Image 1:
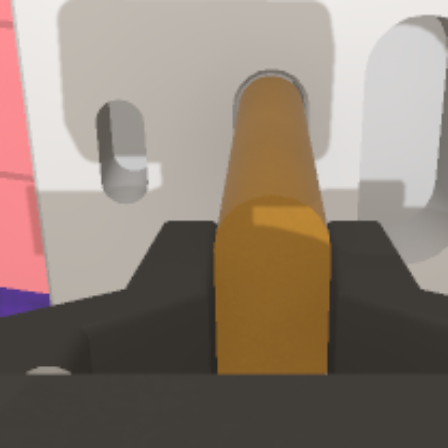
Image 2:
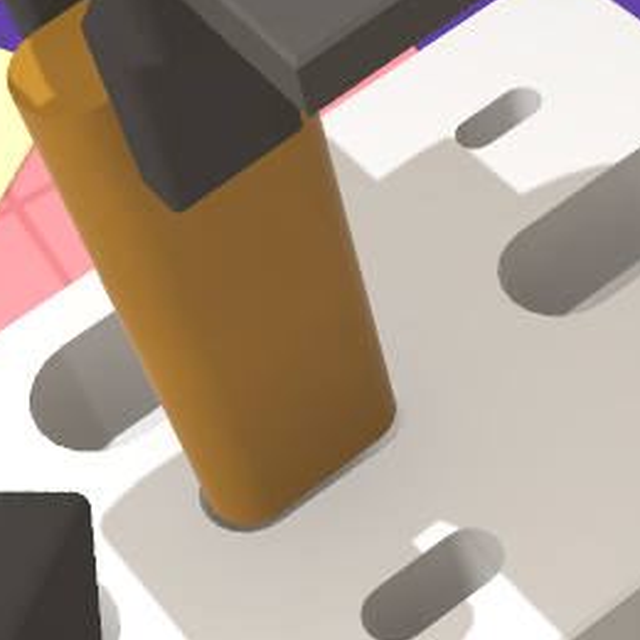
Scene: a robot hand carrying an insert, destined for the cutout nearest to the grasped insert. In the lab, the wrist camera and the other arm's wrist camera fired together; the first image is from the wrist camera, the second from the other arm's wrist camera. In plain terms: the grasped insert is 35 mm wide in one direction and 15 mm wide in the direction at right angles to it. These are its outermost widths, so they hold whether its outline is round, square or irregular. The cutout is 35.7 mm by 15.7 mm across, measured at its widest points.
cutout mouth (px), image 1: [271, 150]
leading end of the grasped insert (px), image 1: [270, 151]
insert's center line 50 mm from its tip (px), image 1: [271, 221]
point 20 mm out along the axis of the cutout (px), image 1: [277, 176]
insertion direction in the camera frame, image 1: [-0.07, -0.44, 0.89]
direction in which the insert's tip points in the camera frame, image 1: [0.00, -0.42, 0.91]
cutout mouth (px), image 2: [302, 450]
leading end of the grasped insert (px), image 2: [301, 447]
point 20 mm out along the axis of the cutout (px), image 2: [273, 372]
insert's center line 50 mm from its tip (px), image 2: [228, 248]
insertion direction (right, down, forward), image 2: [0.16, 0.48, 0.86]
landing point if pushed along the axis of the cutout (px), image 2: [302, 451]
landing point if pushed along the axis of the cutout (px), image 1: [270, 150]

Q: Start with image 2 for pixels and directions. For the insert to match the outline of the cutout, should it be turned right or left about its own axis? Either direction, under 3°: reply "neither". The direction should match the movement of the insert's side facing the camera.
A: neither

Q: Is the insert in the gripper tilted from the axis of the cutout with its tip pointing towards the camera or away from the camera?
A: away

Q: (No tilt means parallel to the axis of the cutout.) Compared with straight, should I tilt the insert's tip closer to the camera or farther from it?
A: Closer to the camera.

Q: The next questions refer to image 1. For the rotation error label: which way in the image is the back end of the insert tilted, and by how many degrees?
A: Left, 4°
